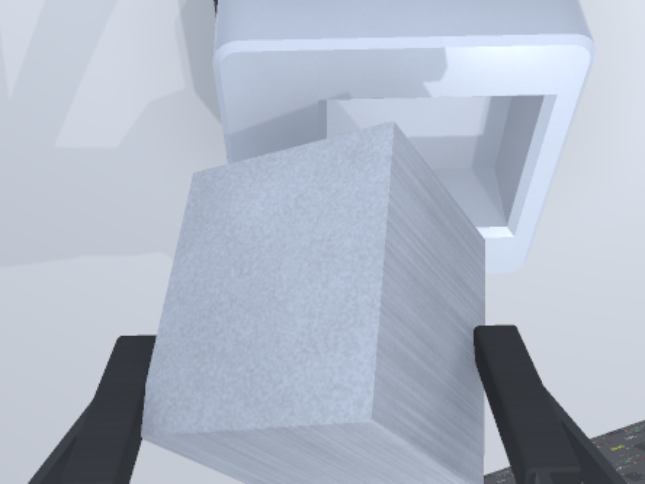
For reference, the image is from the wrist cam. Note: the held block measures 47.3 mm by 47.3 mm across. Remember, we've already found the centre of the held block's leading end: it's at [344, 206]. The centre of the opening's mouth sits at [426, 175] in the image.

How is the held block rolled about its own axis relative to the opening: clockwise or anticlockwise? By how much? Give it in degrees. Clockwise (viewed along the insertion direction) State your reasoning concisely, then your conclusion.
Across its leading end, its midline runs from [256, 225] to [444, 185]
Matched to the opening, that would run from [237, 197] to [452, 215]
So it's rolled about 29° anticlockwise
Answer: Anticlockwise, 29°
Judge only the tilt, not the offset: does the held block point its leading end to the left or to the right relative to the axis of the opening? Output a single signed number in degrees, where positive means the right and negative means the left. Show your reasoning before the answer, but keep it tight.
Leading end at [344, 206]
50 mm back along its center line: [319, 432]
If it were straight, that would be at [356, 421]
The difference has a component of 39.5 px to the left
At about 5.39 px/mm, that's 39.5 / 5.39 = 7.3 mm
Its back end leans asin(7.3 / 50) = 8° that way, so its leading end points to the right
Answer: 8
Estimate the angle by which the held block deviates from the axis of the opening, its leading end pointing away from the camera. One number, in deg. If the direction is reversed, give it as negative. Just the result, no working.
-6
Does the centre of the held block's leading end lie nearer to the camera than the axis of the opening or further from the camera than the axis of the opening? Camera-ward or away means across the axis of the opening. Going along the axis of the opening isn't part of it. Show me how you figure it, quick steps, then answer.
Leading end at [344, 206], opening at [426, 175]
Gap along the axis ≈ 16.3 mm
Pushed straight in, it lands at [341, 151]
Its miss has a component of 32.6 px nearer to the camera
Scale that way ≈ 2.8 px/mm
Offset = 32.6 / 2.8 = 11.6 mm
Answer: Nearer
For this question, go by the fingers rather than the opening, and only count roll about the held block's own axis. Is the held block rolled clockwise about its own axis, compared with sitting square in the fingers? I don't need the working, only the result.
No
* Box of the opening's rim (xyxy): [327, 101, 546, 237]
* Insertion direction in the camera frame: [-0.03, -0.79, 0.61]
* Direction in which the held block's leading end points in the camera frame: [0.10, -0.86, 0.50]
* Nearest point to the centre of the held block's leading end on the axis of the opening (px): [434, 229]
